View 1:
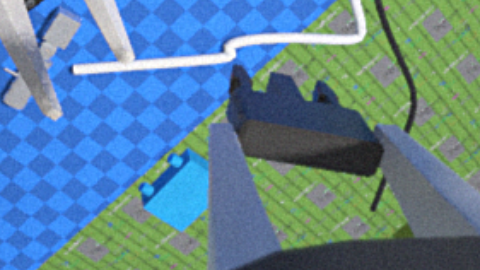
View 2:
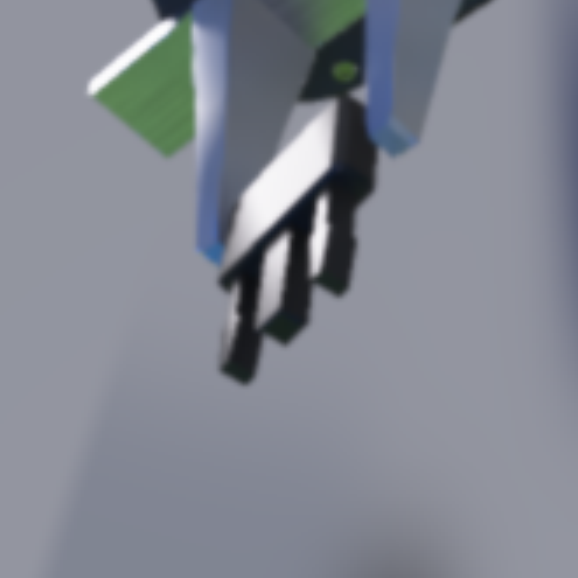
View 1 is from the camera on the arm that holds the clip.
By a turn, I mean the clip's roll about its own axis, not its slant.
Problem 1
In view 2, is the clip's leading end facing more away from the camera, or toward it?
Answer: Toward

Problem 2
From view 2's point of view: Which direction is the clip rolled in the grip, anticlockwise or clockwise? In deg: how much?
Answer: Anticlockwise, 10 degrees

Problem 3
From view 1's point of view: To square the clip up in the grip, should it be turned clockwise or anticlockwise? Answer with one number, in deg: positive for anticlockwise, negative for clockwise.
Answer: +10
